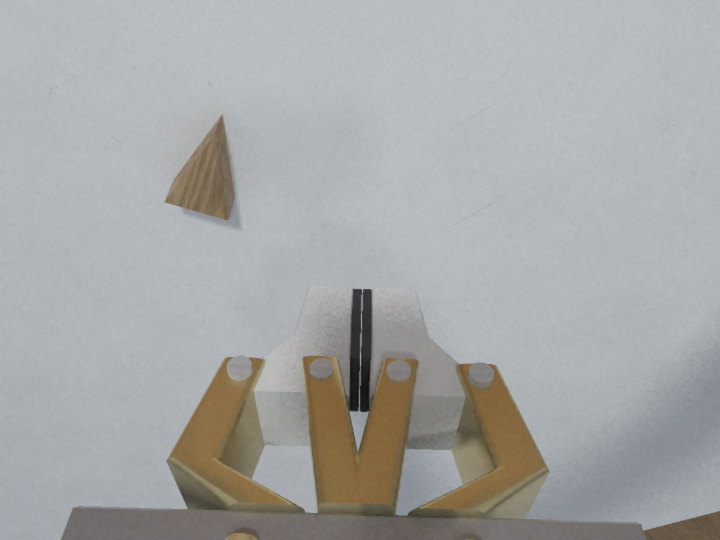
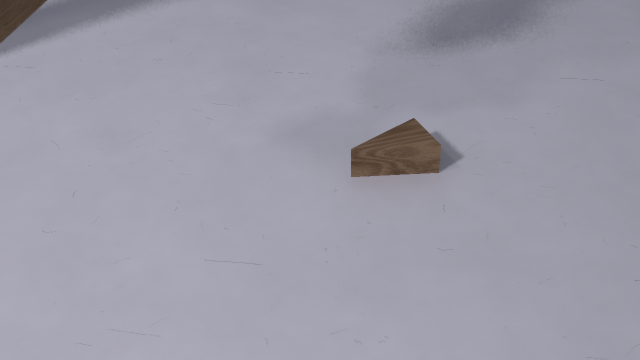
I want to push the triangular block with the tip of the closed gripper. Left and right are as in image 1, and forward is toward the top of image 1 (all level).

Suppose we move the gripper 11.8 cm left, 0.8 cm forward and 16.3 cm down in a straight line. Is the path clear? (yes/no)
yes
